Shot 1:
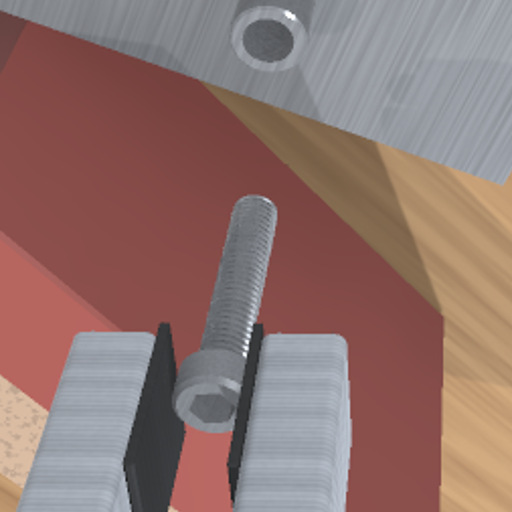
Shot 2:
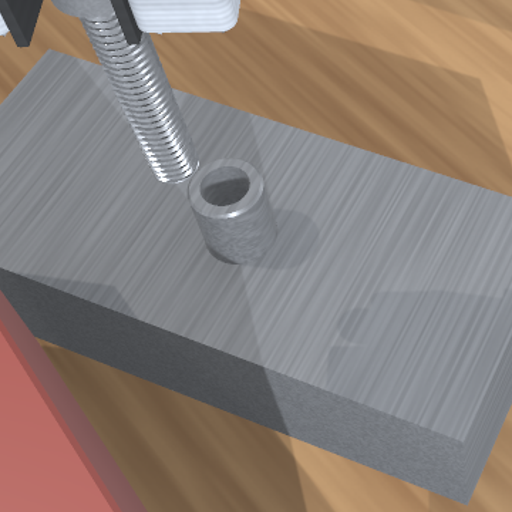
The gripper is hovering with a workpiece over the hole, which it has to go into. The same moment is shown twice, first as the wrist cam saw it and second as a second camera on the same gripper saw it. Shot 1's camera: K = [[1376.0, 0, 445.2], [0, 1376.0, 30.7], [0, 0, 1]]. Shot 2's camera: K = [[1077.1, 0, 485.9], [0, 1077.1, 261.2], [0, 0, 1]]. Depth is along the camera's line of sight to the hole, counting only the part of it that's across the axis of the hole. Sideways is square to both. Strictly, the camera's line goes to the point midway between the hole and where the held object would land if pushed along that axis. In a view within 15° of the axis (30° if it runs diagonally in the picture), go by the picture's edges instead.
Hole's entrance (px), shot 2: (224, 185)
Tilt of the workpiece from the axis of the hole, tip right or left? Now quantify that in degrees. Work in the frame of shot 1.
Right, 1°
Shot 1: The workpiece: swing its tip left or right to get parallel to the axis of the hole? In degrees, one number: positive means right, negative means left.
-1
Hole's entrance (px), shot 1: (268, 40)
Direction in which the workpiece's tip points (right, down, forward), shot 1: [0.03, -0.55, 0.84]
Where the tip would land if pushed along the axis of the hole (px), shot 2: (214, 261)
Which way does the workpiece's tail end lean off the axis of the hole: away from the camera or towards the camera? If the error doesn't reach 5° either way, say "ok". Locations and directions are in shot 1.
ok
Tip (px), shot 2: (175, 165)
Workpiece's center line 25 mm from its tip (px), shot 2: (110, 14)
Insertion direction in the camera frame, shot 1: [0.01, -0.53, 0.85]
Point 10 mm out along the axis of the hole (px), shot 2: (209, 141)
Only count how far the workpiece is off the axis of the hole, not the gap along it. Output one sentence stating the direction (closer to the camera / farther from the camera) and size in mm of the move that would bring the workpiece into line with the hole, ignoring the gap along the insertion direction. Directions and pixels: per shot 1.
Move it 12.8 mm closer to the camera.
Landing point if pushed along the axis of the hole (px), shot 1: (274, 117)
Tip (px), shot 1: (255, 210)
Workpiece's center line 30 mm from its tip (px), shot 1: (217, 383)
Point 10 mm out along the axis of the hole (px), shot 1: (258, 81)
